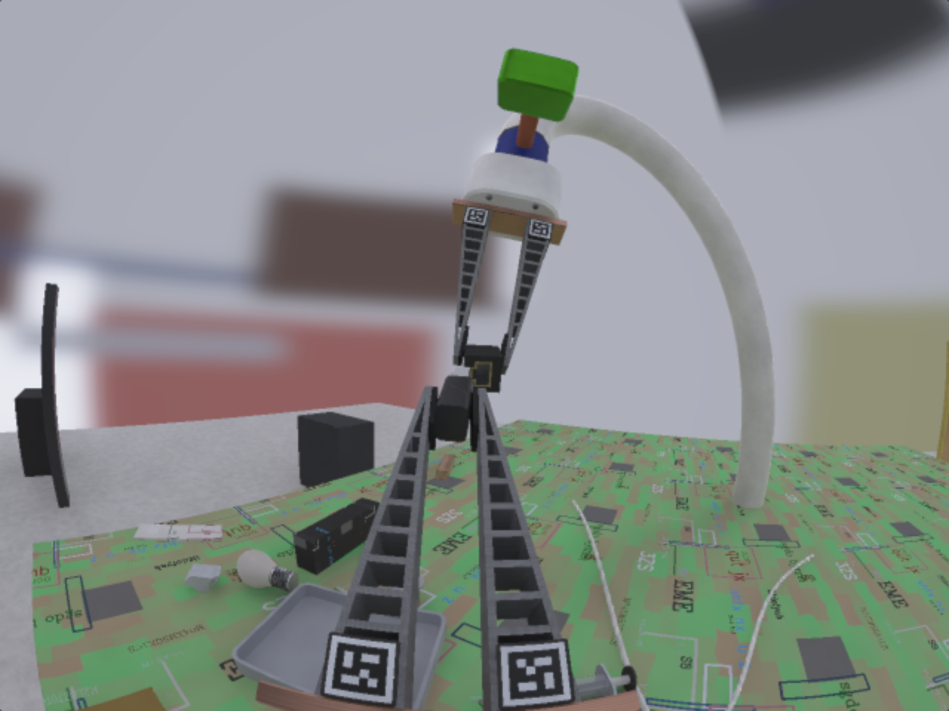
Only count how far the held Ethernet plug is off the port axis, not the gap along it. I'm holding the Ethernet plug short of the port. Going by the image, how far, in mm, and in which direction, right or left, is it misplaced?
10.5 mm, left

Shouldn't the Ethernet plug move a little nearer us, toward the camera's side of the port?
No

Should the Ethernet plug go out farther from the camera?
Yes

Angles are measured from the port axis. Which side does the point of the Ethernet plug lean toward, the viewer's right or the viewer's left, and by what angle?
The viewer's right, 7°

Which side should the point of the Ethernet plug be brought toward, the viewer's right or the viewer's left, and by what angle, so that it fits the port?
The viewer's left, 7°

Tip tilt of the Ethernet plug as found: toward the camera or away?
As found, the tip is tilted 5° toward the camera.

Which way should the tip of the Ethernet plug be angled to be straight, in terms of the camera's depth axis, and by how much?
Away from the camera, 5°

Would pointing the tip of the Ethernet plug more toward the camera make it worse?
Yes
